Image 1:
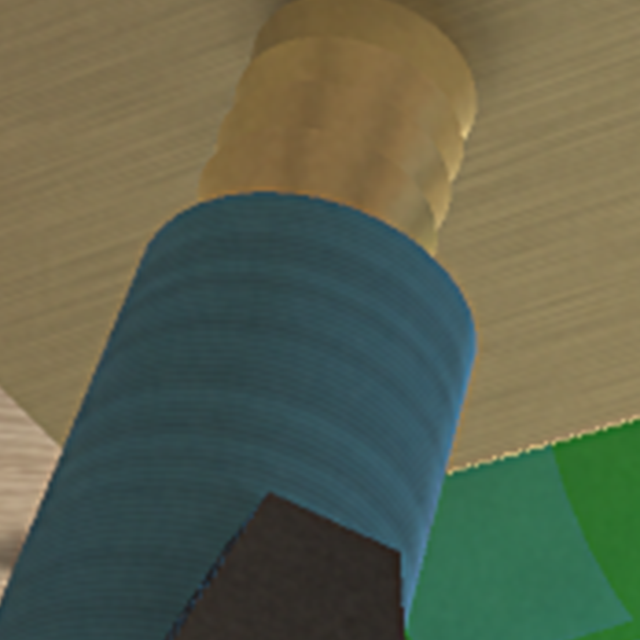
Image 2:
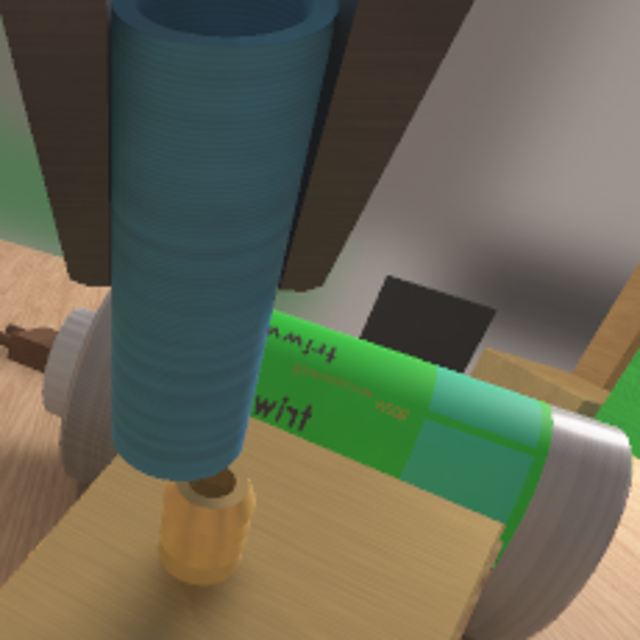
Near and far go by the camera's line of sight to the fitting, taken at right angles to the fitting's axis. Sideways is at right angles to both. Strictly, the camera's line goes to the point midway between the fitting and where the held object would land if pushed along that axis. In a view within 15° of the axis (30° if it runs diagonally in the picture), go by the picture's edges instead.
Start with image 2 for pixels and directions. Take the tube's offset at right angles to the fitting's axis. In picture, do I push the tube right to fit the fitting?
Yes
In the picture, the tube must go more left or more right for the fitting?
More right
